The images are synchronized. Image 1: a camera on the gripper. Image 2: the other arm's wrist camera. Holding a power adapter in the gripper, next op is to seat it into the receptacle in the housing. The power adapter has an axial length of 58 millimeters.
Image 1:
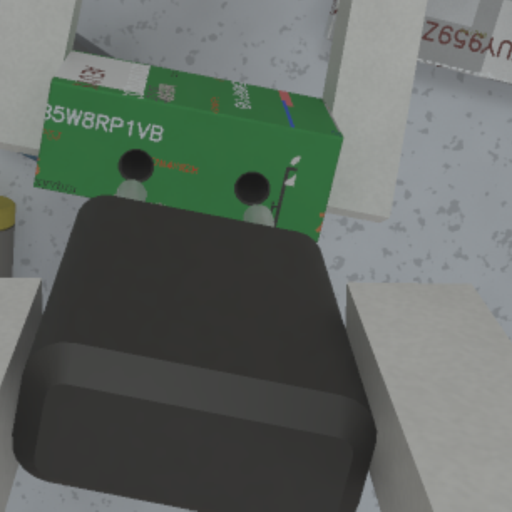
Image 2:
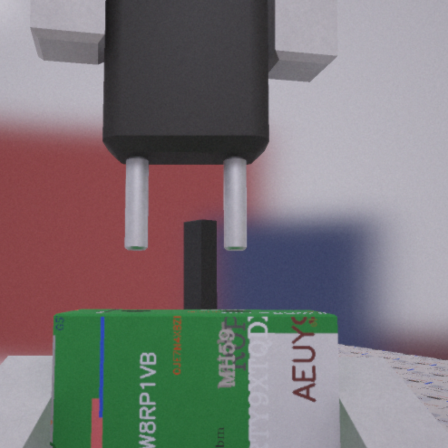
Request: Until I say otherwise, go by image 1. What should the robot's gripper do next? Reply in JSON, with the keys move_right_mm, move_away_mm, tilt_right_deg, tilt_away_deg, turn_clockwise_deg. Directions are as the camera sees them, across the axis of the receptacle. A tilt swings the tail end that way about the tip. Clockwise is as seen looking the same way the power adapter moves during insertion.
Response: {"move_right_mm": -0.1, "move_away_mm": -0.1, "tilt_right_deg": 0, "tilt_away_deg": 0, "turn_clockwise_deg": 0}
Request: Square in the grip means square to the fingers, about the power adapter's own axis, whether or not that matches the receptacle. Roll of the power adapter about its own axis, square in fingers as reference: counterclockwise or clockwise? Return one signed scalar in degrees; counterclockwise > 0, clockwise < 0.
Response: -11.0
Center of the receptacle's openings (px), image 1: (194, 177)
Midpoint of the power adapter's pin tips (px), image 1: (194, 204)
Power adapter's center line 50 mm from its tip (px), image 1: (192, 403)
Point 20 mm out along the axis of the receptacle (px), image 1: (193, 226)
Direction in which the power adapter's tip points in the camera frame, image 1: [0.05, -0.22, 0.97]
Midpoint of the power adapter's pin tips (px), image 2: (185, 250)
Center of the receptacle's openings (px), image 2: (186, 311)
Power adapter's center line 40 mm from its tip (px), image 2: (186, 49)
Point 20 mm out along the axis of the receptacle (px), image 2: (186, 206)
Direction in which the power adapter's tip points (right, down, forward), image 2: [0.00, 1.00, -0.09]
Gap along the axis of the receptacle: 11.6 mm
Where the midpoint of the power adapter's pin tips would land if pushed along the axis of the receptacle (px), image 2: (185, 311)
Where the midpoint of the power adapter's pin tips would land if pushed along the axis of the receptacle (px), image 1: (194, 177)
